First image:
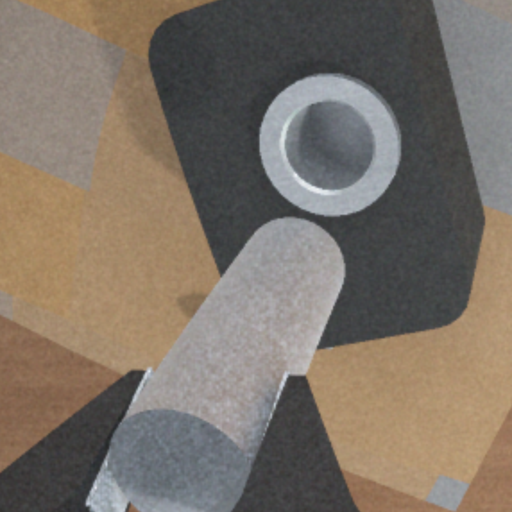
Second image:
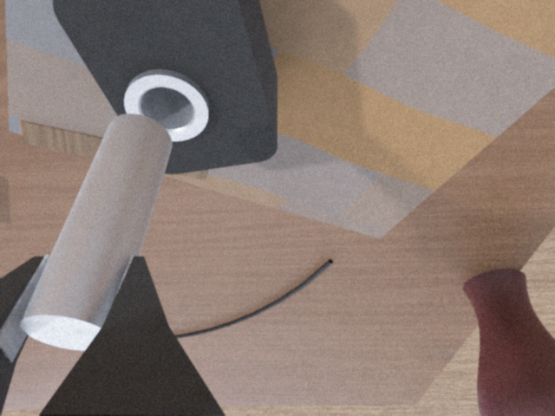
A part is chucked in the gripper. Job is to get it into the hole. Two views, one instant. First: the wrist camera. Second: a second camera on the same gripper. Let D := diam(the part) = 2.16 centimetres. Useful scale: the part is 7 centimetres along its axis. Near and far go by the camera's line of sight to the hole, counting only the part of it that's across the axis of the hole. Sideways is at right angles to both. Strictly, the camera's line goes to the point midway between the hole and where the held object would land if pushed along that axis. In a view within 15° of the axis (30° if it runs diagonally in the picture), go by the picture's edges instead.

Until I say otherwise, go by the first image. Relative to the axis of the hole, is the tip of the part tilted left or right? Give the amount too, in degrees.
left, 3 degrees
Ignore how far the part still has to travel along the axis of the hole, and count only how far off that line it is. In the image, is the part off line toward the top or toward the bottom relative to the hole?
Toward the bottom
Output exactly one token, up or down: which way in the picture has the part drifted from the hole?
down
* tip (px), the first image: [293, 266]
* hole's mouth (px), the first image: [327, 147]
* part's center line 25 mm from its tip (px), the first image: [262, 322]
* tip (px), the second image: [140, 138]
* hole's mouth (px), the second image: [166, 110]
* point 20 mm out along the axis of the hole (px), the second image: [158, 143]
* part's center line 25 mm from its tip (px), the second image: [120, 194]
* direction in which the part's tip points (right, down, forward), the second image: [0.05, -0.78, 0.62]
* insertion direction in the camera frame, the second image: [0.00, -0.78, 0.62]
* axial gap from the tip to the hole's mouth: 34.8 mm
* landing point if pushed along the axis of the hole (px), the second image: [158, 78]
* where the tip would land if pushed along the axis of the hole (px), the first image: [334, 209]
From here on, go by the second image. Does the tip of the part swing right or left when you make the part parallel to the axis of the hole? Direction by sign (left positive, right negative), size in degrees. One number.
+3
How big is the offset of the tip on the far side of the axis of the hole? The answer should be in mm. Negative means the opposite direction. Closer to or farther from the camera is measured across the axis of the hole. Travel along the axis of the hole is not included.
-14.3
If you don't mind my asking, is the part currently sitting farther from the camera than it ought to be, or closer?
closer
